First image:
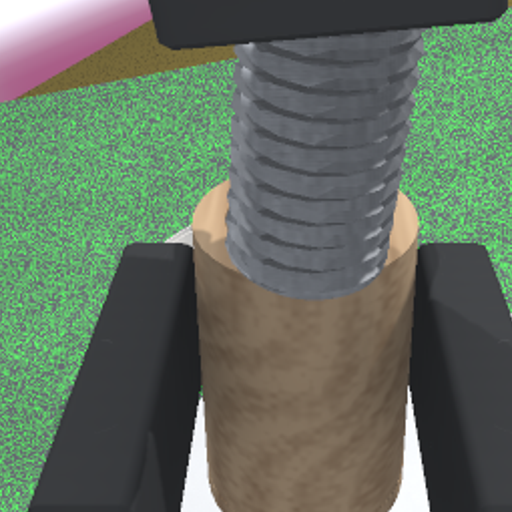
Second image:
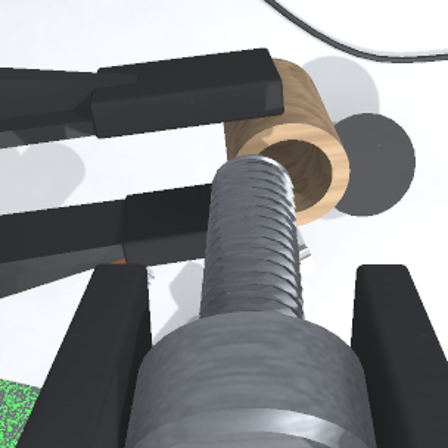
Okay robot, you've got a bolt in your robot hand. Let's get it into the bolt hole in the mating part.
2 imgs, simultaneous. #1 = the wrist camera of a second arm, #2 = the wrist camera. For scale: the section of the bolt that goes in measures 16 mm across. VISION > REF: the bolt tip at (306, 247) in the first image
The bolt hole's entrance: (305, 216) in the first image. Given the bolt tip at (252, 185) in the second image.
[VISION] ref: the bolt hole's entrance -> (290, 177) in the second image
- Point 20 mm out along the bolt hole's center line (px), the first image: (305, 36)
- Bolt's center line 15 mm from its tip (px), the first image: (321, 114)
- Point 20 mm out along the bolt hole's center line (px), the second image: (306, 238)
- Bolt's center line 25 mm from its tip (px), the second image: (251, 278)
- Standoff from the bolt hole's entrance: 1.1 mm
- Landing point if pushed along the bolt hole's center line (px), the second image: (251, 183)
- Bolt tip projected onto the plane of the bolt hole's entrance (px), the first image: (306, 257)
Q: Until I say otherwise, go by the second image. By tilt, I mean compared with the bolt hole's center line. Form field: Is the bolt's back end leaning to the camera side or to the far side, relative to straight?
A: The back end leans 4° to the far side.
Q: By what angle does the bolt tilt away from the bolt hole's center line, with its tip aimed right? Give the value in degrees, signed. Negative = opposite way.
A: 6
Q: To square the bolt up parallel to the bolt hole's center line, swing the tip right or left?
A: Left
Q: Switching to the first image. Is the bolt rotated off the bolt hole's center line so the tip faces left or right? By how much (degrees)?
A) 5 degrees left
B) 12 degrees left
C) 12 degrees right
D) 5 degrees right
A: A
